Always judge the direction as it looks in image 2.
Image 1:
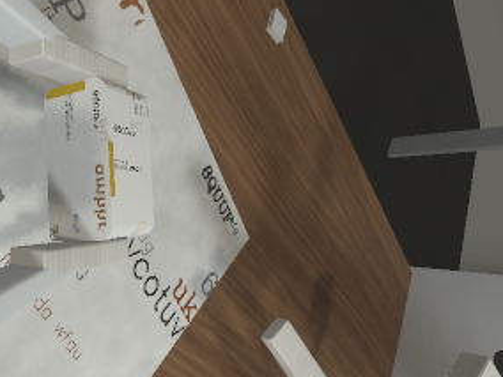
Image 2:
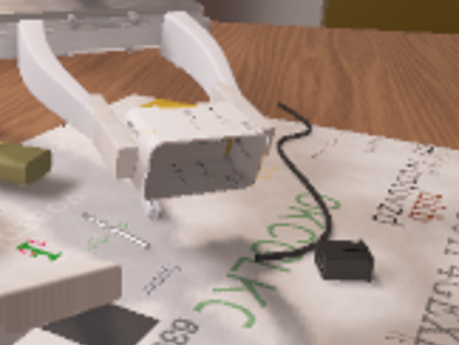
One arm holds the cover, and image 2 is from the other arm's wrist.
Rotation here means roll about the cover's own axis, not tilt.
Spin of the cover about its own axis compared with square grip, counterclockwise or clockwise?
clockwise
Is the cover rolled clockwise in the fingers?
yes
